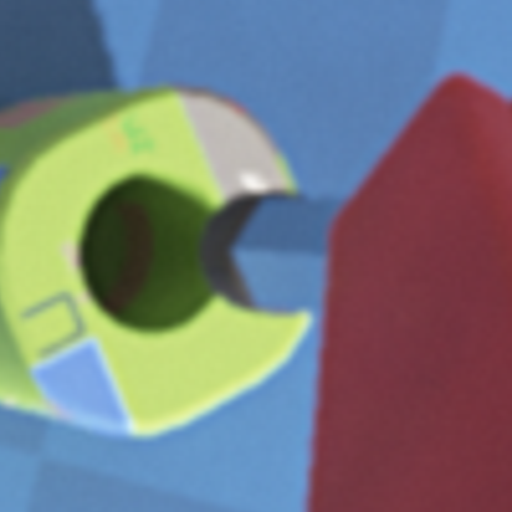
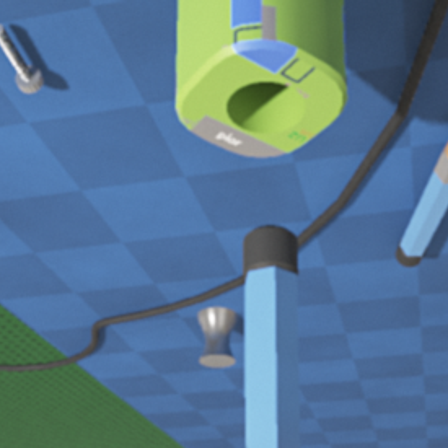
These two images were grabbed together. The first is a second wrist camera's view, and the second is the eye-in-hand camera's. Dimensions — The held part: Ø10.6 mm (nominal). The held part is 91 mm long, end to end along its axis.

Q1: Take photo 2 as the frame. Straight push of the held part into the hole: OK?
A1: Yes. It's lined up and straight, so push it straight in.
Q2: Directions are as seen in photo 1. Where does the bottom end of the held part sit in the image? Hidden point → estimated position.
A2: (251, 251)
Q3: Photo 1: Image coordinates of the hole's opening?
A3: (153, 251)
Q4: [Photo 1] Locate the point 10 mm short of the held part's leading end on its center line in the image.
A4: (294, 254)
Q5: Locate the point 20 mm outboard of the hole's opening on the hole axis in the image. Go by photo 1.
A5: (223, 256)
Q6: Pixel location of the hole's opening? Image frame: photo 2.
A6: (265, 108)
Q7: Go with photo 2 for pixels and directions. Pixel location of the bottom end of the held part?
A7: (270, 236)
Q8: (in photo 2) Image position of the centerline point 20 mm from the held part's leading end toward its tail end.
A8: (271, 332)
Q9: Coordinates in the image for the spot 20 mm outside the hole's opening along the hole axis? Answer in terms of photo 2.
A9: (266, 196)
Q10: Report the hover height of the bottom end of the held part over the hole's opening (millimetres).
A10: 28.3
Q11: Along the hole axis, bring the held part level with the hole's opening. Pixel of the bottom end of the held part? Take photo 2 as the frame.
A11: (269, 110)
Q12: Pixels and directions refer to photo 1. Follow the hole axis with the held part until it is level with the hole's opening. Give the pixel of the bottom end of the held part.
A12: (149, 244)
